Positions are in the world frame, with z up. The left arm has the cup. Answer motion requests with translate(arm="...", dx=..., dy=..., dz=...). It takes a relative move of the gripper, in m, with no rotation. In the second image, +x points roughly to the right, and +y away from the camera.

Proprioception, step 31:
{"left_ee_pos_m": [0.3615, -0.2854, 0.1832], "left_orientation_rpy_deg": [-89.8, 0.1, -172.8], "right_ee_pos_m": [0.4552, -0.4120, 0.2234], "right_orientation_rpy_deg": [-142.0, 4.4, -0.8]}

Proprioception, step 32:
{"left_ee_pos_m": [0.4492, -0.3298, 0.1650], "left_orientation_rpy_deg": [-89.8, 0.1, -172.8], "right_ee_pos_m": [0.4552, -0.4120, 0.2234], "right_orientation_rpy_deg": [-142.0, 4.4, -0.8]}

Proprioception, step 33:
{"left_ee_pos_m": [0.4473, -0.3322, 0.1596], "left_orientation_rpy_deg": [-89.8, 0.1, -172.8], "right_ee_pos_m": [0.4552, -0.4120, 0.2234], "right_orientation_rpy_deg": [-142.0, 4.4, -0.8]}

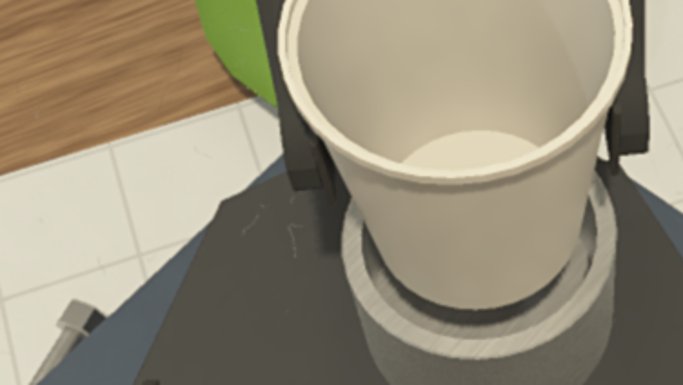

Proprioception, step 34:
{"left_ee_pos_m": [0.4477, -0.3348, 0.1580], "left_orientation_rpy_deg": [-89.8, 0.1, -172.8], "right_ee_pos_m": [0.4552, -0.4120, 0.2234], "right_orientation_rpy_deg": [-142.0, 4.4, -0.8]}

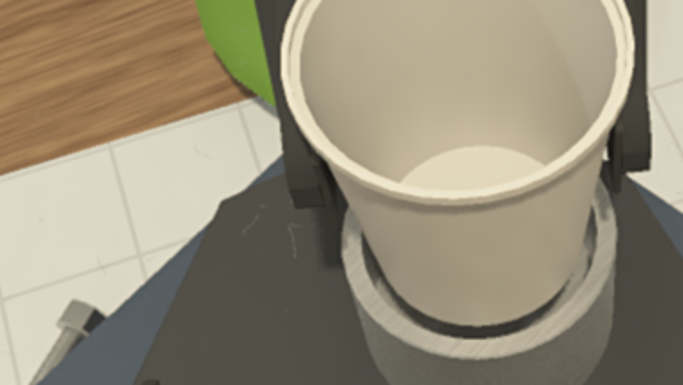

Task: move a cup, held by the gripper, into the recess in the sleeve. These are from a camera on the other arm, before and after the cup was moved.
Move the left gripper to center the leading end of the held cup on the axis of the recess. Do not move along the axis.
translate(arm="left", dx=0.0000, dy=0.0000, dz=0.0000)
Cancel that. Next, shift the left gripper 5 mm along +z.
translate(arm="left", dx=0.0000, dy=0.0000, dz=0.0050)
